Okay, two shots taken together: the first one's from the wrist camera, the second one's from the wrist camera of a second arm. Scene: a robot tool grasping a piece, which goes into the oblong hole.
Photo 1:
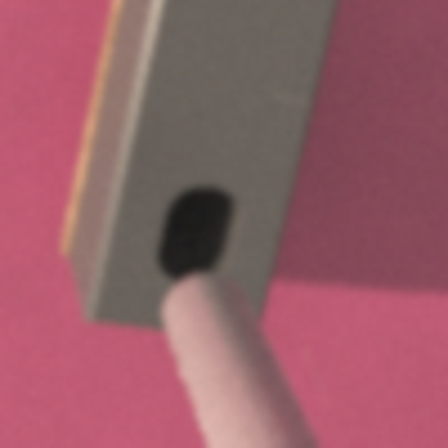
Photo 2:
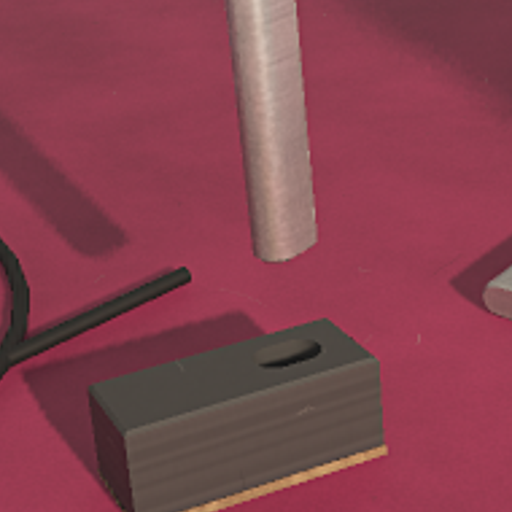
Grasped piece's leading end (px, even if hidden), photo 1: [210, 325]
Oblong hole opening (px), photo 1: [199, 236]
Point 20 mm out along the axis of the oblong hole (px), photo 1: [235, 319]
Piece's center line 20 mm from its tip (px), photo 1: [254, 426]
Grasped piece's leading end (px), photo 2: [285, 249]
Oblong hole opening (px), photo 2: [287, 353]
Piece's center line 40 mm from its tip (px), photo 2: [262, 26]
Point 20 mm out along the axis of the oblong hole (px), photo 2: [278, 252]
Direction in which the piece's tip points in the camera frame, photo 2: [0.10, 0.92, 0.38]
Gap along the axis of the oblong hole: 21.5 mm
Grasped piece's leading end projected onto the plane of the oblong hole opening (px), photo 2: [294, 359]
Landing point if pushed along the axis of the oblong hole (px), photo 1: [174, 235]

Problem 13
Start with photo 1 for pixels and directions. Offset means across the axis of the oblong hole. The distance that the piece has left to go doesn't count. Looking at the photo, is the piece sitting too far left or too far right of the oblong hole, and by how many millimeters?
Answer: Too far left, 2.5 mm

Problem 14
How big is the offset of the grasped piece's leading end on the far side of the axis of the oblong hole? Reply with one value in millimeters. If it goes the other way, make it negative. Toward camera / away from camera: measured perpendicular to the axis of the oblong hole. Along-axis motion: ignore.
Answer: -1.2

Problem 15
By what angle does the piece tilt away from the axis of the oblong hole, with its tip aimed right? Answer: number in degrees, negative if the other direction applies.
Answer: 0

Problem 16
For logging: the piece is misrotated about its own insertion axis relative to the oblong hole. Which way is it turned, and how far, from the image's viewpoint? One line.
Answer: counterclockwise 26 degrees

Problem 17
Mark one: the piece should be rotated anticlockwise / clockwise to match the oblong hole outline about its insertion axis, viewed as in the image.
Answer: clockwise

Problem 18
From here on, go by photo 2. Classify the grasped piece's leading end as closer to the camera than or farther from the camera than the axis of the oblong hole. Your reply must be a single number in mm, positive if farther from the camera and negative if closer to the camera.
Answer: -2.4

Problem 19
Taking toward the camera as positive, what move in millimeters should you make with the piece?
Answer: -2.4 mm
